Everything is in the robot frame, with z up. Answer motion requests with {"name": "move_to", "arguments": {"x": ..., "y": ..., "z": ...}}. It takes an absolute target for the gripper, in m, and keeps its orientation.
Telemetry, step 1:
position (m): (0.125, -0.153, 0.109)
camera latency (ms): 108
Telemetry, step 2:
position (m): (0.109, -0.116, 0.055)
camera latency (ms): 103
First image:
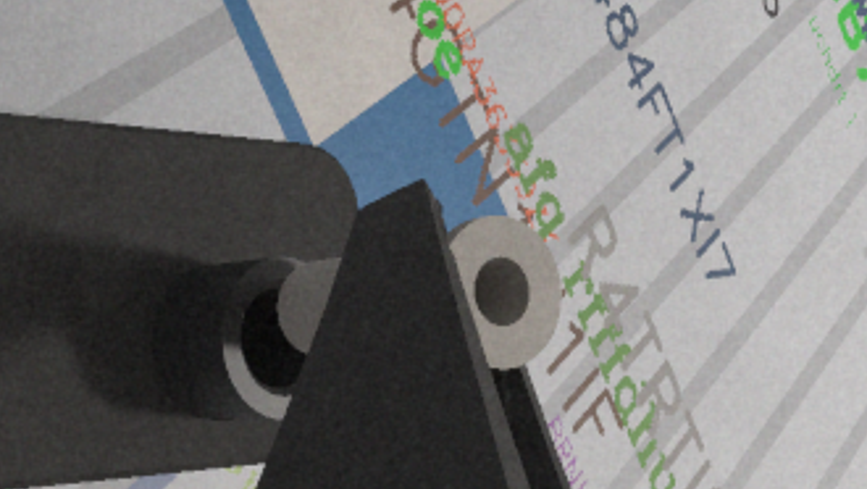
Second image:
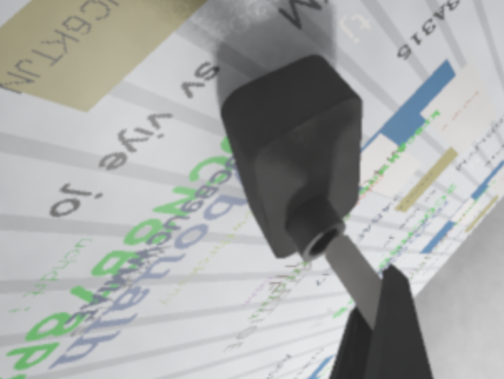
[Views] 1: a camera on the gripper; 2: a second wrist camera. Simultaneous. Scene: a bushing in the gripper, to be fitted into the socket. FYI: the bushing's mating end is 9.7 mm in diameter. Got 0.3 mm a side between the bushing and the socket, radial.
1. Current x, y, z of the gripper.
(0.109, -0.116, 0.055)
